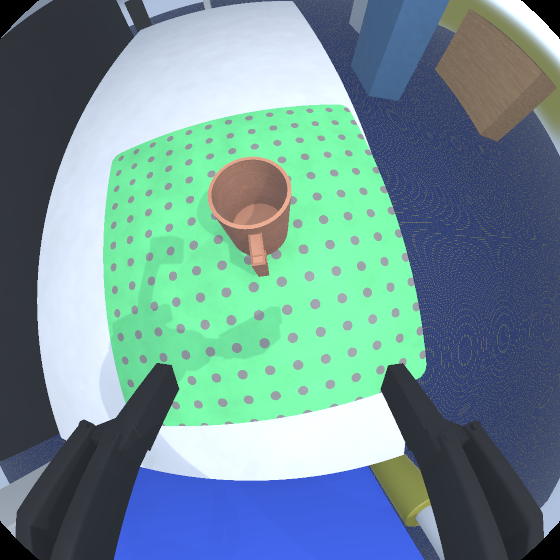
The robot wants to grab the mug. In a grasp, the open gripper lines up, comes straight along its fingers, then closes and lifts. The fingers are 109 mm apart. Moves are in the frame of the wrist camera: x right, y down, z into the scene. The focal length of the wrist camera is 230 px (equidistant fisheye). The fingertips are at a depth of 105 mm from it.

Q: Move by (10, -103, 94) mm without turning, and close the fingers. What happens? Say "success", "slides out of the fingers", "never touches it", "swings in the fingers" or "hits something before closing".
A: hits something before closing
